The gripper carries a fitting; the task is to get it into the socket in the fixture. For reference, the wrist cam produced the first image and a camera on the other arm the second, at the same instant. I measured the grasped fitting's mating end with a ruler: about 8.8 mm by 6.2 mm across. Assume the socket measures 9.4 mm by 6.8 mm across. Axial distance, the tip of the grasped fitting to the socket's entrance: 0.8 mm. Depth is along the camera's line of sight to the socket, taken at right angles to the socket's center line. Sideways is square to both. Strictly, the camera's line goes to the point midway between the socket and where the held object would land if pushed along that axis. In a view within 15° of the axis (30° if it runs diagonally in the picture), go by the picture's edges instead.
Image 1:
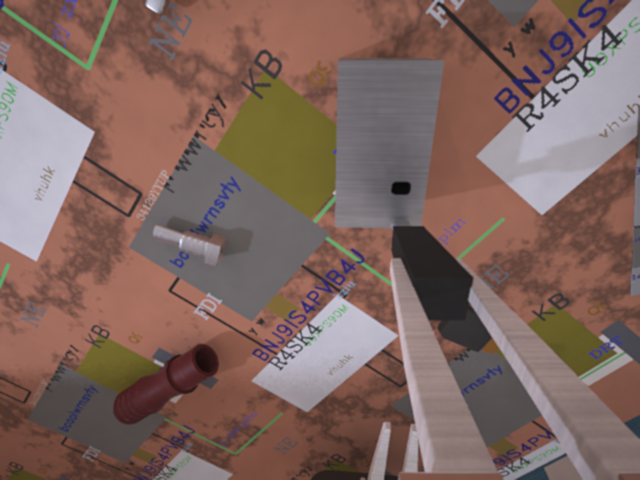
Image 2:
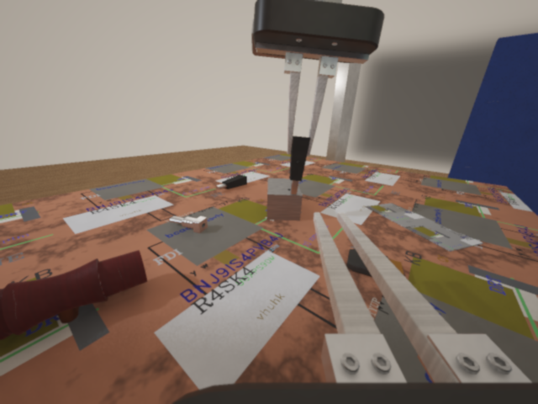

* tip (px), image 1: (399, 223)
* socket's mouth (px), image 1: (401, 188)
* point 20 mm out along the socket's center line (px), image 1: (407, 203)
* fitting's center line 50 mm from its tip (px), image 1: (425, 272)
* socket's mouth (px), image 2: (291, 189)
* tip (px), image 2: (293, 193)
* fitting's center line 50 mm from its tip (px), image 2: (298, 153)
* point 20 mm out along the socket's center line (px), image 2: (292, 175)
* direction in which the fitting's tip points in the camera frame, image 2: [-0.09, 0.95, 0.31]
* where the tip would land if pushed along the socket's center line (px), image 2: (293, 194)
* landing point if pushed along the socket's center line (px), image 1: (399, 223)
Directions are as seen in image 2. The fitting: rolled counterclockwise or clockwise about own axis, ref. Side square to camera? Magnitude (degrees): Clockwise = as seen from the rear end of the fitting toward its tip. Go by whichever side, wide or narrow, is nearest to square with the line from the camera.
Unclear from this view: somewhere between 26° clockwise and 40° counterclockwise. A closer look or another angle would help.
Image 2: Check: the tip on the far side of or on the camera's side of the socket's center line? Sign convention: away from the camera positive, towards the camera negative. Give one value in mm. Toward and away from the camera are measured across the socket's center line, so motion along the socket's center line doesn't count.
-18
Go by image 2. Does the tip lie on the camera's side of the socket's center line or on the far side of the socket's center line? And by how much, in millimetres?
camera's side, 18 mm
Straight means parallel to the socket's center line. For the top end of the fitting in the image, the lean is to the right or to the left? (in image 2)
right
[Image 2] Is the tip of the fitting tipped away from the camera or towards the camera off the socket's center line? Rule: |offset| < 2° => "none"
towards
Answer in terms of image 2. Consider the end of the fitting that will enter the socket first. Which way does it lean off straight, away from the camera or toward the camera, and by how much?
Toward the camera, 4°
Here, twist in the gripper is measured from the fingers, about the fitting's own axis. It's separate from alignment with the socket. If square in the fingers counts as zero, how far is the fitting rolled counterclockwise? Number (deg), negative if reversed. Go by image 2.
0
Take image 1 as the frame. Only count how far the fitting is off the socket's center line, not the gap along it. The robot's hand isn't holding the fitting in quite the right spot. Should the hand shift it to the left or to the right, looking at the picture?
It should shift it to the right.
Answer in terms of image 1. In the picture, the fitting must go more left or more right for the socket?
More right
